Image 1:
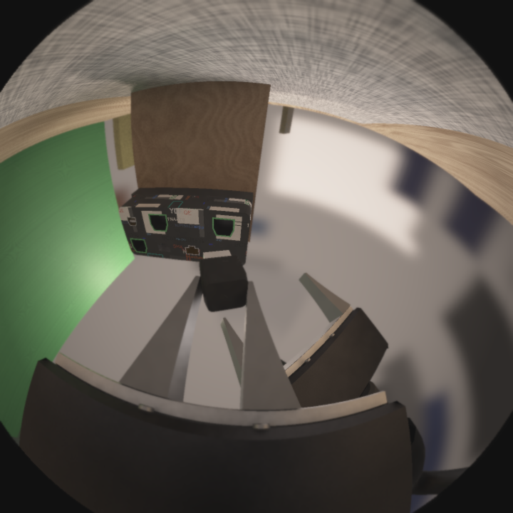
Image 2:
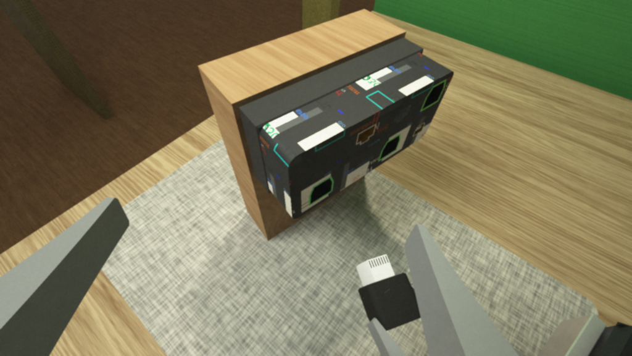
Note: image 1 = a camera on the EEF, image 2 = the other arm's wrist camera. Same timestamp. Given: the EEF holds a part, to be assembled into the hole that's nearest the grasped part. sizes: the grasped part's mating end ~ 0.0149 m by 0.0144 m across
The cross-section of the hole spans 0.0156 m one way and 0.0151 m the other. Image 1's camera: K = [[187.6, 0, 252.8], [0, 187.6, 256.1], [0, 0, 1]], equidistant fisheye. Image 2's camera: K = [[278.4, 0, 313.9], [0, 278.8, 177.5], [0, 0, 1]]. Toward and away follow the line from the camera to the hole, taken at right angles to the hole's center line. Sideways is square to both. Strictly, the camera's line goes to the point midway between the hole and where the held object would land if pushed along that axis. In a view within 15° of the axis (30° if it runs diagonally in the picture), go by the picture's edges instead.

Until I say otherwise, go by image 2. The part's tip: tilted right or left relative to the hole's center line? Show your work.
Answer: Tip at (372, 260)
30 mm back along its center line: (397, 323)
If it were straight, that would be at (418, 310)
The difference has a component of 23.8 px left
At about 2.15 px/mm, that's 23.8 / 2.15 = 11.1 mm
Its back end leans asin(11.1 / 30) = 22° that way, so its tip points right
So: right
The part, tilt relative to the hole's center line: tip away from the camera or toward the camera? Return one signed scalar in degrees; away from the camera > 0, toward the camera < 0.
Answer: -2
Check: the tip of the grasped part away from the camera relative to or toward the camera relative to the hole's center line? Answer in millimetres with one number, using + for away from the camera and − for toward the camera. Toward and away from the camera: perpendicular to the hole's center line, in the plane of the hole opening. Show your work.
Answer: Image 2: tip at (372, 260), hole at (321, 190)
Image 1: tip at (216, 261), hole at (223, 227)
Let g be the gap along the axis, d the offset away from image 2's camera, and s the offset to the right in image 2
s ≈ -4.8 mm
In image 2 it looks 43.9 mm out along the axis: 0.91 g + 0.42 d + 0.01 s = 43.9
In image 1 it looks 20.3 mm out along the axis: 0.56 g - 0.68 d + 0.48 s = 20.3
Solving: g = 46.1 mm, d = 4.7 mm
So: +4.7
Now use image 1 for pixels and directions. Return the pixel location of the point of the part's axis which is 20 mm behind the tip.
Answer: (222, 282)
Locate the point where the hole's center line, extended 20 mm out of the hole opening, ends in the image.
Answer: (219, 242)
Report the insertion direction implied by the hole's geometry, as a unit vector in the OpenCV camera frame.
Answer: [0.02, -0.66, 0.75]
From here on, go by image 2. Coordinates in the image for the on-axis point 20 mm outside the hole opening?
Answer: (344, 215)
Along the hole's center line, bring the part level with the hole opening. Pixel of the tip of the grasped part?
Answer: (317, 198)
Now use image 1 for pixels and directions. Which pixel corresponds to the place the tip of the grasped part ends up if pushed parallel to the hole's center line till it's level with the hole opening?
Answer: (226, 221)
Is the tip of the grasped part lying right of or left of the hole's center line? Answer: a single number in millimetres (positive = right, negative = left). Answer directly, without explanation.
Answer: +1.3
